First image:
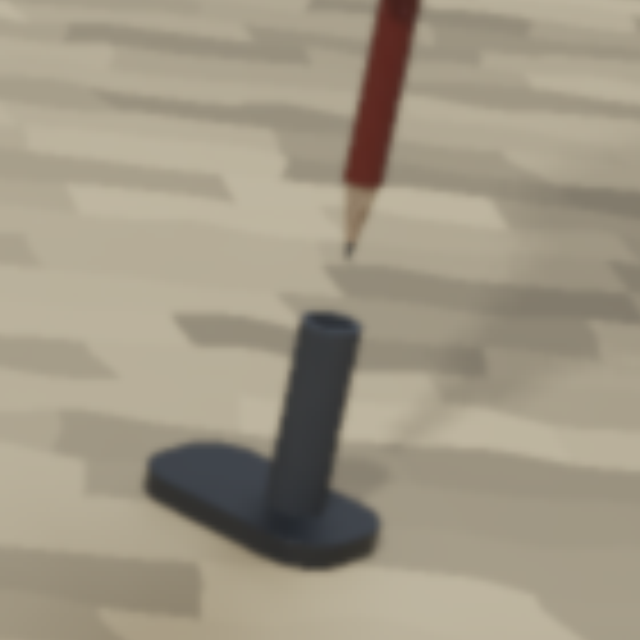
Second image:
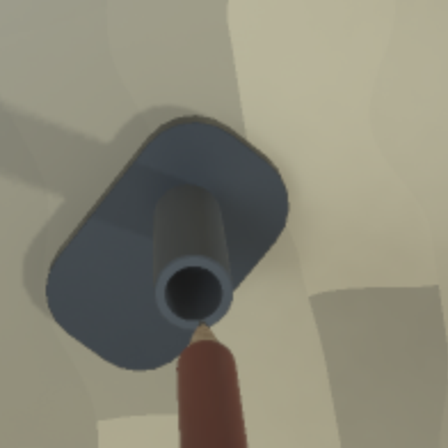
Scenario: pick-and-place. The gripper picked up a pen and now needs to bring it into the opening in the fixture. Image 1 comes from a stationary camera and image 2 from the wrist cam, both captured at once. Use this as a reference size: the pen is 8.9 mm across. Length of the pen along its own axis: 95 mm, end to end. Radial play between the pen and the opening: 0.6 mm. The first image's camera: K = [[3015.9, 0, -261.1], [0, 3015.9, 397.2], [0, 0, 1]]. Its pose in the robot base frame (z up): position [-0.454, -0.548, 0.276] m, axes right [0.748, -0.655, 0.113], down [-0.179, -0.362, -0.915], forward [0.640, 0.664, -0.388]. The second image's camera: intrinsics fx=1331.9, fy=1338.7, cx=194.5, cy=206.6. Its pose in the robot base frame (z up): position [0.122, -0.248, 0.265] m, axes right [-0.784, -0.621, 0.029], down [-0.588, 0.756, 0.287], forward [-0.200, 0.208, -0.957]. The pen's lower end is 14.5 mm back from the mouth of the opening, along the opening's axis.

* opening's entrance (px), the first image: (331, 321)
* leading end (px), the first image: (346, 260)
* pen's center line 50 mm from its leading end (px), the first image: (392, 38)
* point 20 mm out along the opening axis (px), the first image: (349, 235)
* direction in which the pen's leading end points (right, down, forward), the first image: [-0.11, 0.91, 0.39]
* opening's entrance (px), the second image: (193, 293)
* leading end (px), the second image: (202, 322)
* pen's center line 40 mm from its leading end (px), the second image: (212, 435)
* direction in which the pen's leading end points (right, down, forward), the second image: [-0.03, -0.29, 0.96]
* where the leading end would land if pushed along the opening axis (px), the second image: (199, 291)
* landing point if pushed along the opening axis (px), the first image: (333, 322)
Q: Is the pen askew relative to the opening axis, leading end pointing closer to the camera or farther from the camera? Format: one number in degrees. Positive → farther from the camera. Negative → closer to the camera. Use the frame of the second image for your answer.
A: 0
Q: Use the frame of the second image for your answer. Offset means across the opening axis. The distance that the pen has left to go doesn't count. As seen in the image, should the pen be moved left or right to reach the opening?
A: Left
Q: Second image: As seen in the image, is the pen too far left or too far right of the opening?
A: Too far right
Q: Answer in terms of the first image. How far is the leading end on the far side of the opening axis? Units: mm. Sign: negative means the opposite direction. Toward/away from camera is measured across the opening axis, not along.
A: -1.0
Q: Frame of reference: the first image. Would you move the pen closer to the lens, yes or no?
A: No
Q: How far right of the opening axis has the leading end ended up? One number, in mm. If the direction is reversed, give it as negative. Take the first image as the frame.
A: 0.5
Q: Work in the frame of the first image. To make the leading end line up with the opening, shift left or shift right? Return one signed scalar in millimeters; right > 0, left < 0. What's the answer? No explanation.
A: -0.5
